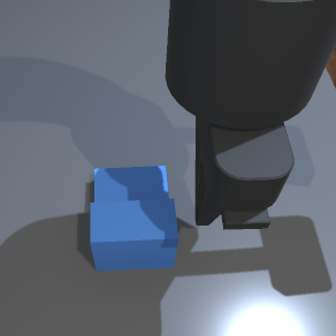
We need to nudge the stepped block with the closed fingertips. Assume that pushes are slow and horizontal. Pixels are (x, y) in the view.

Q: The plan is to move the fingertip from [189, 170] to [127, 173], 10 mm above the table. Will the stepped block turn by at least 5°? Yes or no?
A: Yes
